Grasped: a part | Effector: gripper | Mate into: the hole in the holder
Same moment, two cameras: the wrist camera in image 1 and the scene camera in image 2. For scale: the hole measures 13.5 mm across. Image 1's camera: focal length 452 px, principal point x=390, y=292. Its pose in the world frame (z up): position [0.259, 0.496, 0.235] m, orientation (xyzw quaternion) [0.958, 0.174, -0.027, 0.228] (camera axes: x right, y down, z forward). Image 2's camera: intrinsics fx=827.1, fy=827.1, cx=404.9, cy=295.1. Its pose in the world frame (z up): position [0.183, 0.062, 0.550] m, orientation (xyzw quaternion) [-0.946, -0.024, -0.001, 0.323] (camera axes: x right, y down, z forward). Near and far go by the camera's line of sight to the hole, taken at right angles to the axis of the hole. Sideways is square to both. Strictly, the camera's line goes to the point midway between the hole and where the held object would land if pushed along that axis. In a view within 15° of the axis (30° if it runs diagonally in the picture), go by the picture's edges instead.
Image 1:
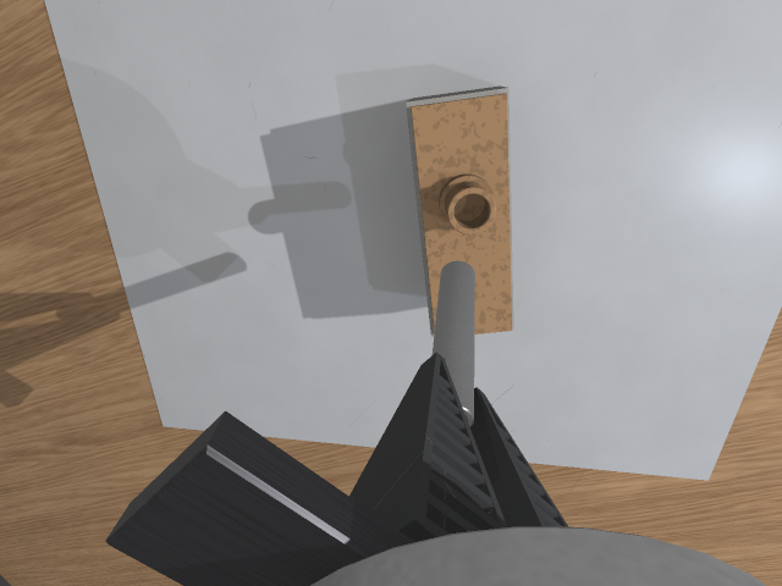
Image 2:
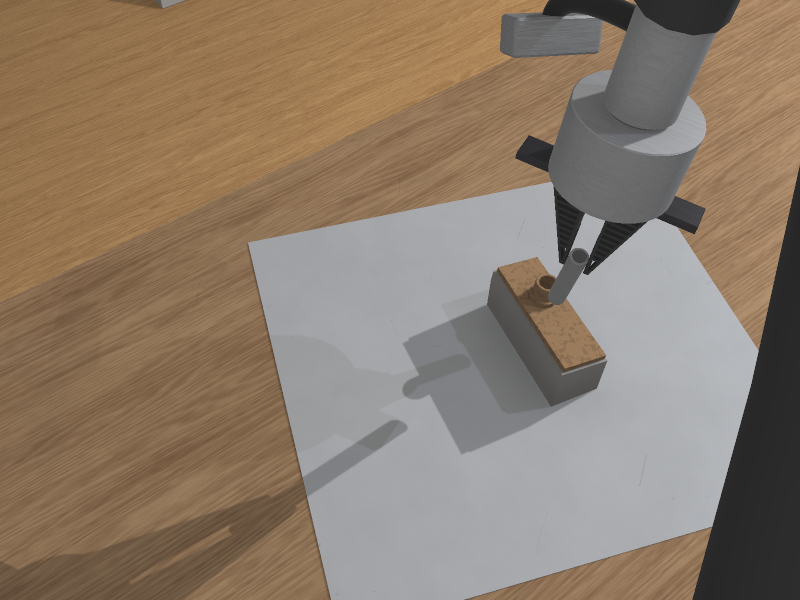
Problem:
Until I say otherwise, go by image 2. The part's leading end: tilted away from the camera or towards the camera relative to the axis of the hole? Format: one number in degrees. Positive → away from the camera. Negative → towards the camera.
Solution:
15.9
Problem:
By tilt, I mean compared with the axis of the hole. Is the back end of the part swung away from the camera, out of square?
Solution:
No
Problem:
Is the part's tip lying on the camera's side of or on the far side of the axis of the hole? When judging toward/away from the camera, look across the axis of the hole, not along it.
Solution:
camera's side
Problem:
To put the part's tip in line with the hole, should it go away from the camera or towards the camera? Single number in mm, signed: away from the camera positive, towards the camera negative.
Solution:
20.2
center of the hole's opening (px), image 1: x=471, y=212
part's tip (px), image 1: x=457, y=274
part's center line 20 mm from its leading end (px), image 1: x=455, y=309
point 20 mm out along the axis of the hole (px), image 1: x=480, y=227
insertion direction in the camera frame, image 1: [0.02, -0.42, 0.91]
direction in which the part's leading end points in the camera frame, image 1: [0.15, -0.63, 0.77]
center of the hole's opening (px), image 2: x=548, y=282
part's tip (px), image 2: x=556, y=296
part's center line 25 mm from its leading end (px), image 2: x=564, y=282
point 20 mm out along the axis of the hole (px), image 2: x=554, y=264
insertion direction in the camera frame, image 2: [-0.12, 0.64, 0.76]
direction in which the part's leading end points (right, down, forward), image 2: [-0.06, 0.41, 0.91]
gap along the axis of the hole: 9.6 mm
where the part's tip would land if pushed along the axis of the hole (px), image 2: x=553, y=305
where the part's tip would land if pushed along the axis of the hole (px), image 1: x=455, y=265
